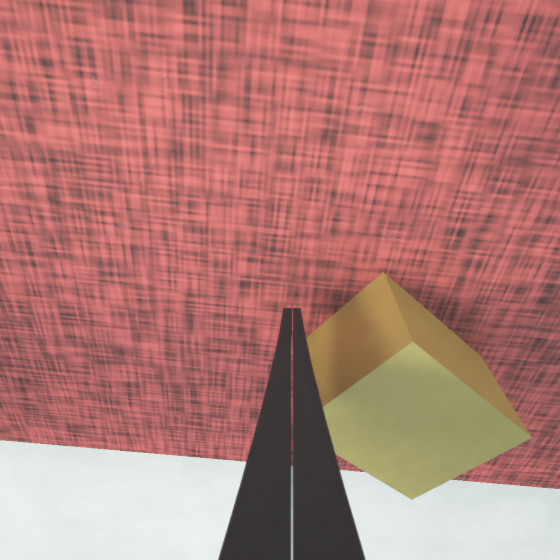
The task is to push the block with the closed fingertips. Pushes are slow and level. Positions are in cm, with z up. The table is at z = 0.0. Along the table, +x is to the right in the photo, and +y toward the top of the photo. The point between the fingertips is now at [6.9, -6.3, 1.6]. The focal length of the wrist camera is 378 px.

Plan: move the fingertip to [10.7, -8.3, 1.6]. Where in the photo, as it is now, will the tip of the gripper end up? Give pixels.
[398, 363]

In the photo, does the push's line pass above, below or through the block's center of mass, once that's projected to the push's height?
Above it

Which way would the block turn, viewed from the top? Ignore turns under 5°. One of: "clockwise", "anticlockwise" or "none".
clockwise
